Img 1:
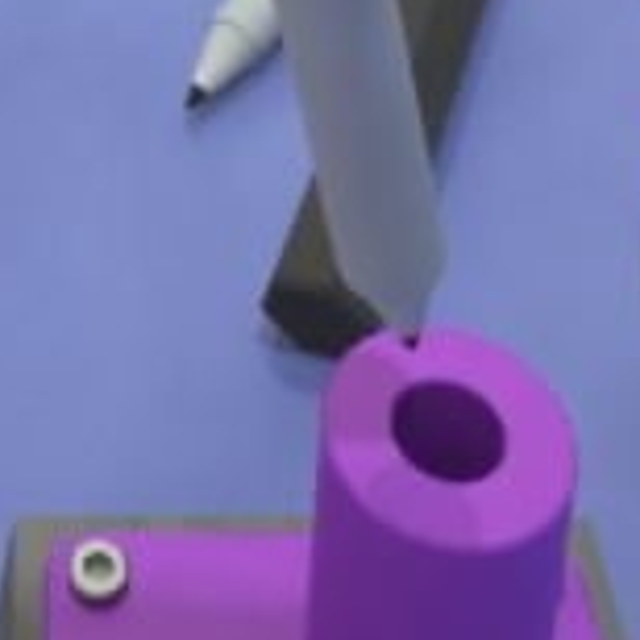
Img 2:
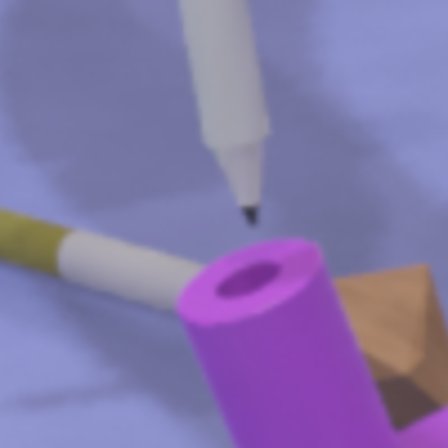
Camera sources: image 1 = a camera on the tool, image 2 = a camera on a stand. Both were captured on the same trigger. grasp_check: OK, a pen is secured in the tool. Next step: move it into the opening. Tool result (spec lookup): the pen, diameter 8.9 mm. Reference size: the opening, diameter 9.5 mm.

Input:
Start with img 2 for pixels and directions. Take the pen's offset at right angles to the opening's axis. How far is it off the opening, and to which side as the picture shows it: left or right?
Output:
3.5 mm to the right
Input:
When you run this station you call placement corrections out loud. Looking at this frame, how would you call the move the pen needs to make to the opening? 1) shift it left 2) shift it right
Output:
1
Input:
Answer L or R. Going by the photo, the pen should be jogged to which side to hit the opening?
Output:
L
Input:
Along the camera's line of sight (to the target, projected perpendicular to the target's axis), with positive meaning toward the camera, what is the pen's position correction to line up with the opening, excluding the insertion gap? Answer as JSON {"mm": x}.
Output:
{"mm": -1.3}
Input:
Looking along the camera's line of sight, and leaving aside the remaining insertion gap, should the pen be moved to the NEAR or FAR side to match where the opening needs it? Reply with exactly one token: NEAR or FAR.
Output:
FAR
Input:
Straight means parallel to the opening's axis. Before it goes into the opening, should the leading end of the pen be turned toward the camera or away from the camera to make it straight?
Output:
away
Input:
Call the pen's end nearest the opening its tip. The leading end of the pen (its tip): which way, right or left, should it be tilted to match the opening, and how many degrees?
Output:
Right, 12°
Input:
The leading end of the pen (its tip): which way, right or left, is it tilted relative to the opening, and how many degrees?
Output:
Left, 12°
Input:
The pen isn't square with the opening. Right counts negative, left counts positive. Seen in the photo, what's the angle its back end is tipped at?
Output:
-12°
